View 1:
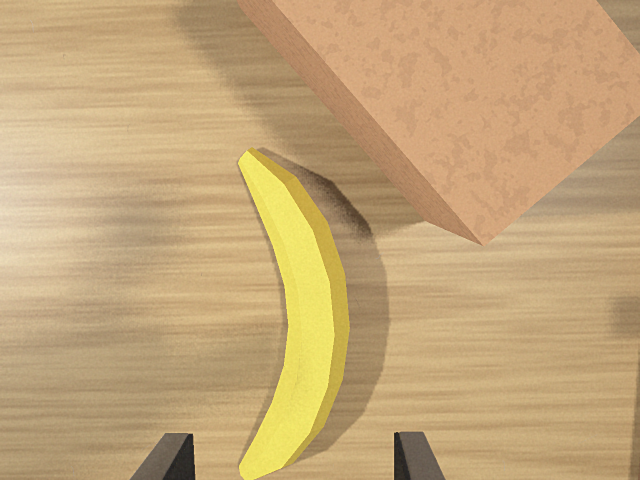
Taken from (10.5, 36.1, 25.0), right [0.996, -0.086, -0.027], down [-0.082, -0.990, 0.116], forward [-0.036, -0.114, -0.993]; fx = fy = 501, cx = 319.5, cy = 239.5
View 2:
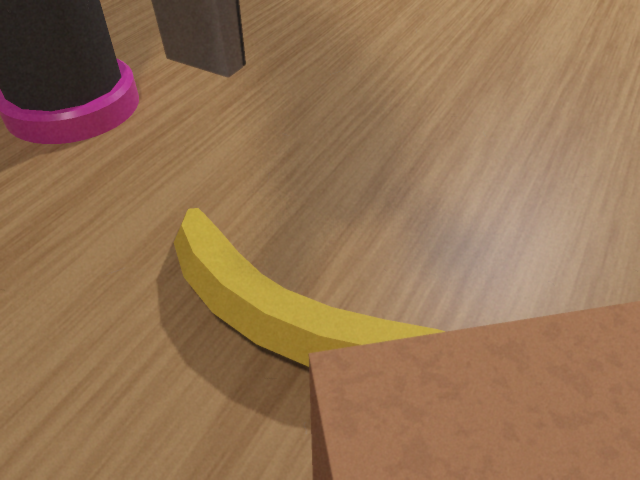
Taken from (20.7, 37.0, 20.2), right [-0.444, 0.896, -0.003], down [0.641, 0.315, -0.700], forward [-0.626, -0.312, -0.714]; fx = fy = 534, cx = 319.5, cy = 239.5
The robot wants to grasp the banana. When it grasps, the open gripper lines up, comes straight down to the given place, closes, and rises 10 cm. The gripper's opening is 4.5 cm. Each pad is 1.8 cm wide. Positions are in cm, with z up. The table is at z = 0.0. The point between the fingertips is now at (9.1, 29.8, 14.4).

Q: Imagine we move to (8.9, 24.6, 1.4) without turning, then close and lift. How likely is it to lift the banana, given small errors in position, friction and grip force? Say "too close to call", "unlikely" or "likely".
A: unlikely

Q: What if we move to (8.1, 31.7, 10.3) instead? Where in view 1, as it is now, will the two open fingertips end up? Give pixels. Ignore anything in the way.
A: (194, 335) and (341, 333)

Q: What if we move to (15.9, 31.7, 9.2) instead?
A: (440, 306) and (582, 304)

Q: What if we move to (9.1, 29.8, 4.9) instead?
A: (257, 339) and (366, 338)

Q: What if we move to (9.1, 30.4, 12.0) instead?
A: (217, 398) and (381, 396)

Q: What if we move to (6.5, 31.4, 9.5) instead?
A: (150, 342) and (289, 340)
